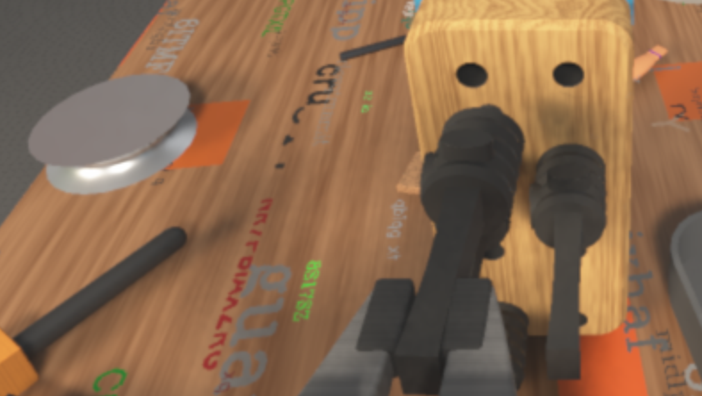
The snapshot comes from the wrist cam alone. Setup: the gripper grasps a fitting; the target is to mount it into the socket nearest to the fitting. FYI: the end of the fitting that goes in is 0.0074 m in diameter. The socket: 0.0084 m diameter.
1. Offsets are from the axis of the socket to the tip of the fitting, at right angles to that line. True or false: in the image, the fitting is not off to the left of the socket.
True
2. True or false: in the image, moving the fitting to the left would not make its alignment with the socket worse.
True
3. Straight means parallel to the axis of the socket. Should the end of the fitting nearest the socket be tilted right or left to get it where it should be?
left
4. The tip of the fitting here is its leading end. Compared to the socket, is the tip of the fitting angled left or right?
Right.
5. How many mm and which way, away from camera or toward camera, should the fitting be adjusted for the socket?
1.2 mm toward the camera.
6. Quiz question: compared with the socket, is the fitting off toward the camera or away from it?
Away from it
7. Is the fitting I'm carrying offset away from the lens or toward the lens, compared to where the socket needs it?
It's offset away from the lens.
